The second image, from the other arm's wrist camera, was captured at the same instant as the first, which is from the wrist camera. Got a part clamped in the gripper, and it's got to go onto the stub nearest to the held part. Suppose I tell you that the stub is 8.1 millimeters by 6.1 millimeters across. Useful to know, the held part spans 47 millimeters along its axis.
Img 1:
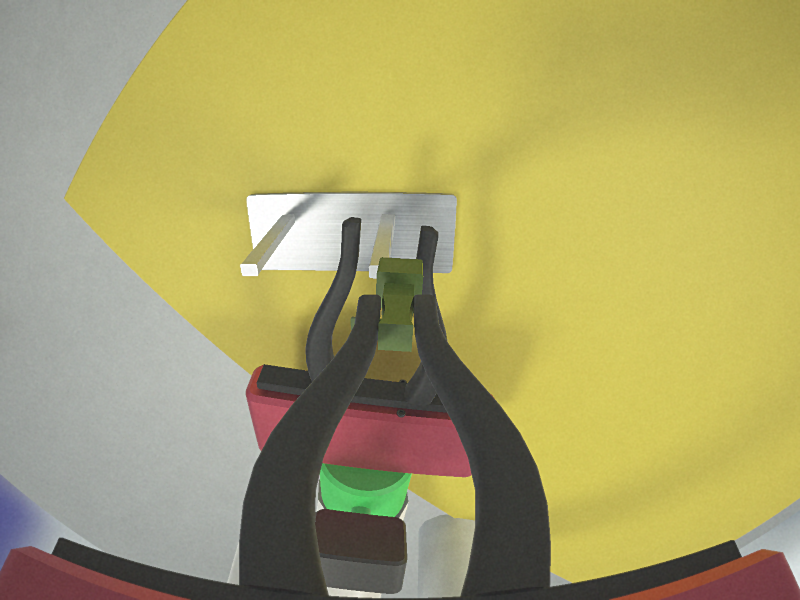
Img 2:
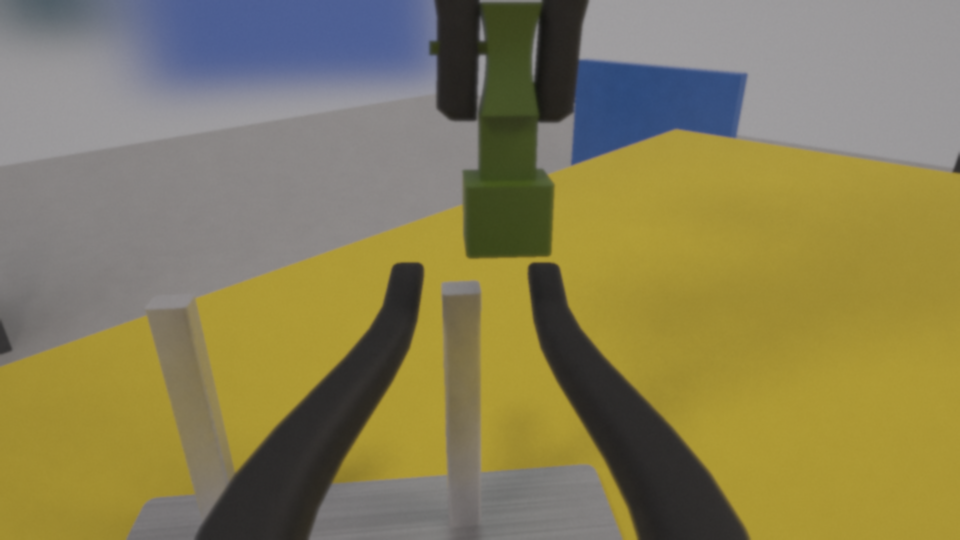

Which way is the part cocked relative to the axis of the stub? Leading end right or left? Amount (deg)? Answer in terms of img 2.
0°
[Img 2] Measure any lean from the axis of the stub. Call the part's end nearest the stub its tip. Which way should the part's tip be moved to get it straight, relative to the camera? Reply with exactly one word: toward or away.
away
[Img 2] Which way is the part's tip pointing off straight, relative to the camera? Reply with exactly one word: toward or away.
toward
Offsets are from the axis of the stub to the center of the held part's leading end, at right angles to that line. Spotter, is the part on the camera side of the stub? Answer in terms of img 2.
No
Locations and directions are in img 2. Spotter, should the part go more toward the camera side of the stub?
Yes
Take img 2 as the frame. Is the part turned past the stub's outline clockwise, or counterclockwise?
clockwise
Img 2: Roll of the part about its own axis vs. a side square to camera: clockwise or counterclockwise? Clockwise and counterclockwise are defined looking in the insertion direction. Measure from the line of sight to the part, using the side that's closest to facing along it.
Counterclockwise
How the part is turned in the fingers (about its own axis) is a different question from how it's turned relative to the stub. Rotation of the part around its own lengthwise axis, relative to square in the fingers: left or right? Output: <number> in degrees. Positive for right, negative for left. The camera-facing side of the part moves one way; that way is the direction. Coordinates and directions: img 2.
-3
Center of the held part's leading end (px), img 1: (400, 275)
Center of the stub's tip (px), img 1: (378, 272)
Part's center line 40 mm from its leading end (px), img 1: (396, 326)
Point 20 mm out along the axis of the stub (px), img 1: (374, 295)
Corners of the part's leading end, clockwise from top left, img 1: (379, 256), (422, 259), (420, 293), (378, 290)
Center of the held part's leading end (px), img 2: (505, 245)
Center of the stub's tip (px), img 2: (461, 287)
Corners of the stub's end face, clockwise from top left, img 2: (441, 282), (478, 280), (481, 293), (442, 295)
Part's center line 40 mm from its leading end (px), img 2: (508, 42)
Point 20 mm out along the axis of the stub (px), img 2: (459, 196)
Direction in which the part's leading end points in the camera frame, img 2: [0.00, 0.93, 0.38]
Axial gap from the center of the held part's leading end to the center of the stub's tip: 8.0 mm
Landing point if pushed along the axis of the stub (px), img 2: (504, 279)
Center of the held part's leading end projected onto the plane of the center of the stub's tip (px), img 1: (401, 266)
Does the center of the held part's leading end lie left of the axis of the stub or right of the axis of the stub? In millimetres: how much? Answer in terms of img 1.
Right, 9.3 mm
